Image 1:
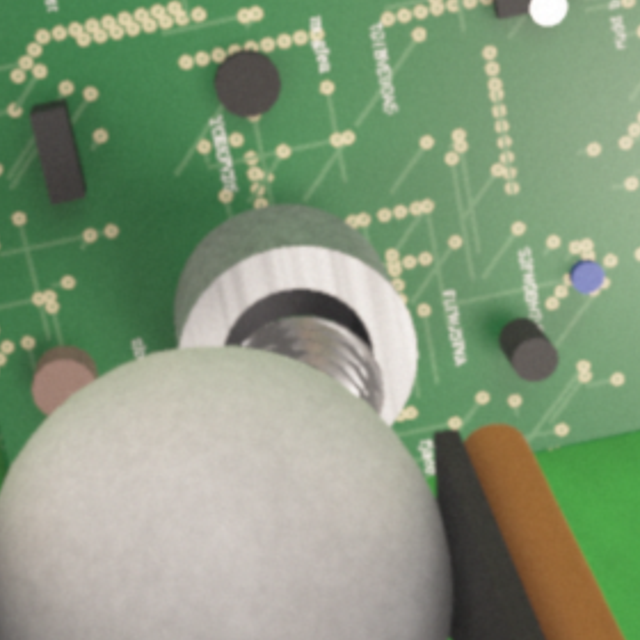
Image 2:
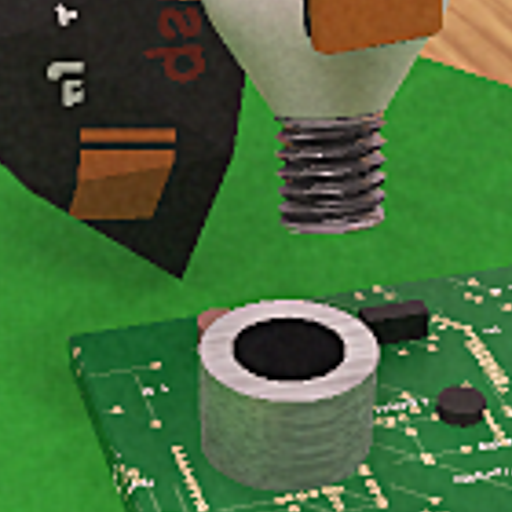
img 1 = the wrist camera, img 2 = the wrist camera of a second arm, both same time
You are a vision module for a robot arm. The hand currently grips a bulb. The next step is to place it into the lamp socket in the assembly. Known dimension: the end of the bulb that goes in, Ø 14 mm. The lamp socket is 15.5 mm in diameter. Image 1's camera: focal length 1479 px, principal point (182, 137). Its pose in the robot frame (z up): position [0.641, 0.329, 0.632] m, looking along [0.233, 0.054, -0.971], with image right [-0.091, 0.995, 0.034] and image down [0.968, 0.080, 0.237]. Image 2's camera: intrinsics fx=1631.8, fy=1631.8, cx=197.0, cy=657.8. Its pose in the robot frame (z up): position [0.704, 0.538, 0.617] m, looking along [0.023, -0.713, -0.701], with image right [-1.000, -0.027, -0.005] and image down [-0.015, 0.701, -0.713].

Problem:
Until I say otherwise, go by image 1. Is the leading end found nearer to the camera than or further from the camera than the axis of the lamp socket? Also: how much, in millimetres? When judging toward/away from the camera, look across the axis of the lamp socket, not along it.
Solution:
Nearer, 5.2 mm
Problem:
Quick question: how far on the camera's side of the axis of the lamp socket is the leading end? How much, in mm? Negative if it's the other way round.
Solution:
5.2
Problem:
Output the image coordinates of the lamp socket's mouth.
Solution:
(298, 360)
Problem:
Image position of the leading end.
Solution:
(309, 385)
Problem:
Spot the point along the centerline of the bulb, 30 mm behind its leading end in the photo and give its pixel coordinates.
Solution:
(224, 563)
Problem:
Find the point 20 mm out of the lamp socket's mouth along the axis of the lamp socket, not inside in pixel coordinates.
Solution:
(322, 447)
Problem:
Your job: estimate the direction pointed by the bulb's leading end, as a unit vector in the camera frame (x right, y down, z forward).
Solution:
[0.28, -0.26, 0.92]
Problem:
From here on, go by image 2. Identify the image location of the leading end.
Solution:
(332, 223)
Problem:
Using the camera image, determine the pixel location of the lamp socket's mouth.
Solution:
(288, 348)
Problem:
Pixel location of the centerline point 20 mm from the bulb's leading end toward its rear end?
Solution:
(328, 58)
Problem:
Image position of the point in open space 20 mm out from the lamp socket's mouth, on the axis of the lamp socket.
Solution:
(294, 215)
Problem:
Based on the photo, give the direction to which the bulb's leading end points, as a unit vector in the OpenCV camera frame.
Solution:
[0.06, 0.89, 0.45]
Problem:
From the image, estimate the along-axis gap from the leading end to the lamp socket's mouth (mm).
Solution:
18.0 mm
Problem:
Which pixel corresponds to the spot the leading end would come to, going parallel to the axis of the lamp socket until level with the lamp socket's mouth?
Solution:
(325, 342)
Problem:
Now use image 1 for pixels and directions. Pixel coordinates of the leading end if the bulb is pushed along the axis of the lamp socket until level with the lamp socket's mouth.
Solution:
(288, 313)
